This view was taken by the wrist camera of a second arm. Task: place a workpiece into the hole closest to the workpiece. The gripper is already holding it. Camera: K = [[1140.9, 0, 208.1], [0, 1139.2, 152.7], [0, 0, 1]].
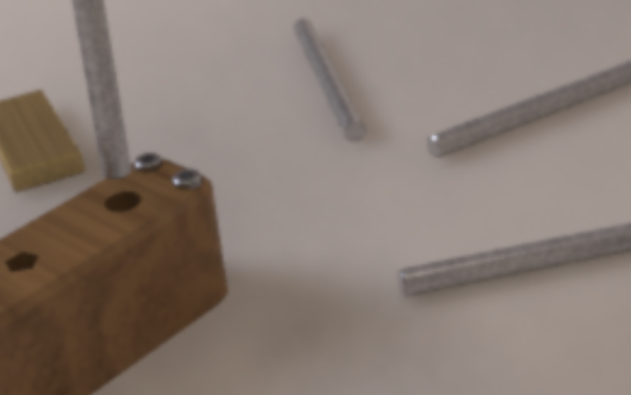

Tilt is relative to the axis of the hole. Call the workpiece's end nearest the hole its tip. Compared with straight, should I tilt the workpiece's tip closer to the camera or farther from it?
Farther from the camera.
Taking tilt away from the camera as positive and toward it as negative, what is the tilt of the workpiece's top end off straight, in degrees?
+5°
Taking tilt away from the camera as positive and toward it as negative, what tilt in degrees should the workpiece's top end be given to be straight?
-5°
